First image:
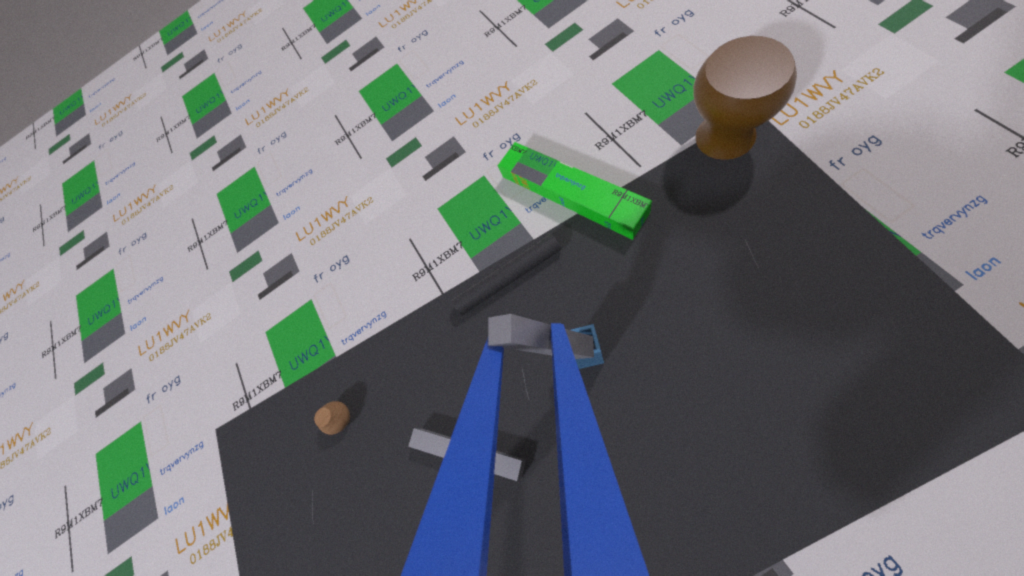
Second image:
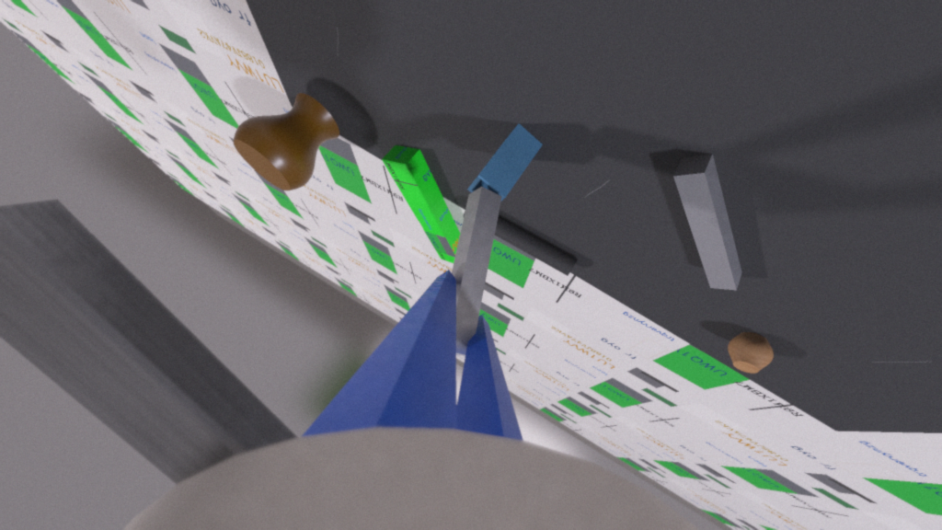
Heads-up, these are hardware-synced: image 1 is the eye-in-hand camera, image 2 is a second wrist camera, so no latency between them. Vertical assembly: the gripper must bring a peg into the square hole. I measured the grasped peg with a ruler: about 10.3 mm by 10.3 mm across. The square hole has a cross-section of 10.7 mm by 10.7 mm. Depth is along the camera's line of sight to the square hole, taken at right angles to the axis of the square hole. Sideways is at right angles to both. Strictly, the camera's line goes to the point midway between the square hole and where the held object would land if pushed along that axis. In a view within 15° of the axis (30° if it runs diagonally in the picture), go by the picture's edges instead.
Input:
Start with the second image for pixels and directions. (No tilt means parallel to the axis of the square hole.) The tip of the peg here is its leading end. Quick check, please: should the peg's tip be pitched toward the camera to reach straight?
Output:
No

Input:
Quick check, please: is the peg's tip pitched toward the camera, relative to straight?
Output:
Yes

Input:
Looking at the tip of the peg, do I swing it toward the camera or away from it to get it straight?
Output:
Away

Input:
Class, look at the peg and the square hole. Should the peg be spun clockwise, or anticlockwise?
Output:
anticlockwise

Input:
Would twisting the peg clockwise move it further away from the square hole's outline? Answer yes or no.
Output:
Yes

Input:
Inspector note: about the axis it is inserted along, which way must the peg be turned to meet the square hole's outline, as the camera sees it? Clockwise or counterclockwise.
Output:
counterclockwise

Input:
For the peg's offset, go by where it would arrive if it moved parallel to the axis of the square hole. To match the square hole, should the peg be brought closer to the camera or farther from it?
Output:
Farther

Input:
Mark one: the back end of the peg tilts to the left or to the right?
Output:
right
